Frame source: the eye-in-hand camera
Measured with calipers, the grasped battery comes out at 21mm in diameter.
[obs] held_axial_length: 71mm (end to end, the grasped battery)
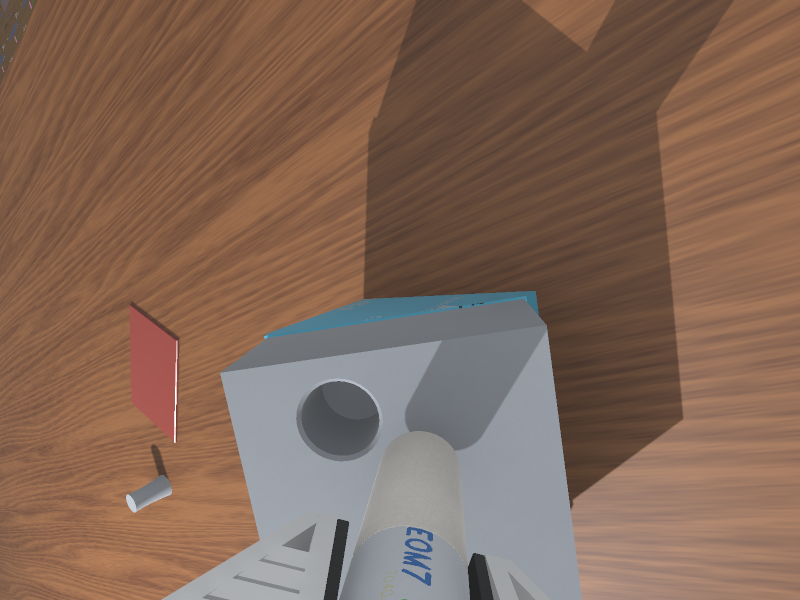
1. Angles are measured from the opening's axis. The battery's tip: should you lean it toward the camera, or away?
toward

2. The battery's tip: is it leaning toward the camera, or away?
away

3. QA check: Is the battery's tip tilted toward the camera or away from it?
The tip is tilted 5° away from the camera.

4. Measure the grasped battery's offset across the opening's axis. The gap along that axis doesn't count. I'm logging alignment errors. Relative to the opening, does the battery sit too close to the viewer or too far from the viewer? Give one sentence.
It sits too far from the viewer.

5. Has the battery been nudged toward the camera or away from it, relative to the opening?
Away from it

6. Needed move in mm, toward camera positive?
4.8 mm

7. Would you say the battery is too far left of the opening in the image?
No

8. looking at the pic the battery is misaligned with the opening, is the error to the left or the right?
to the right

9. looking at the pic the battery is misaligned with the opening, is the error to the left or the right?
to the right
